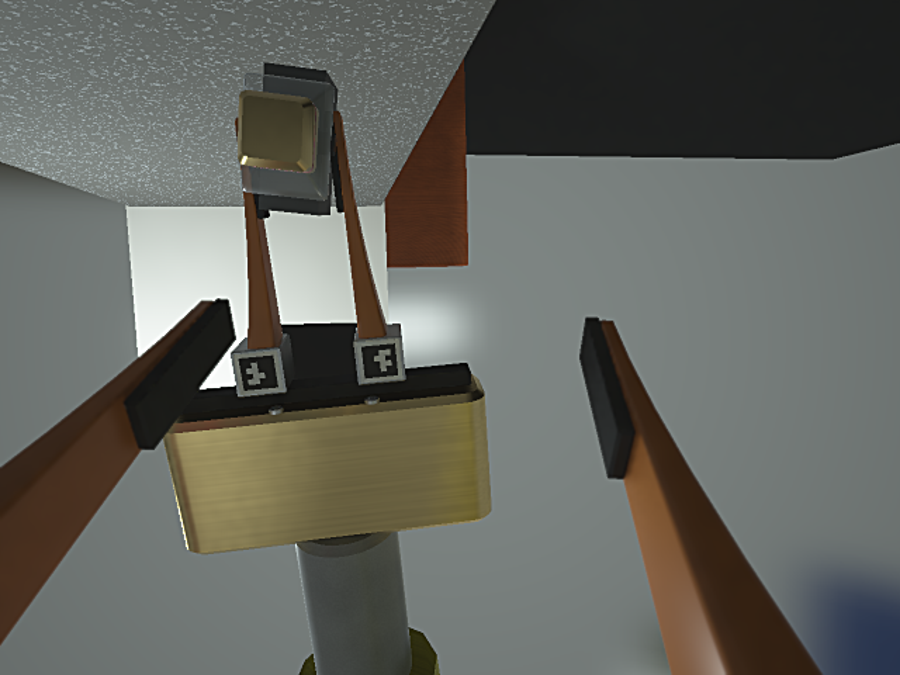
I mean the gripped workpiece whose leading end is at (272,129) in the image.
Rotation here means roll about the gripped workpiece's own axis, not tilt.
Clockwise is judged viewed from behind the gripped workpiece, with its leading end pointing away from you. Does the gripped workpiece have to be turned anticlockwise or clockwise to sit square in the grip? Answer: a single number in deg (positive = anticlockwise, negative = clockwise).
-11
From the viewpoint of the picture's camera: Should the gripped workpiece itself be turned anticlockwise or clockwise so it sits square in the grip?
anticlockwise
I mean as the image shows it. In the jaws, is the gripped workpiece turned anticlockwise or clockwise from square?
clockwise
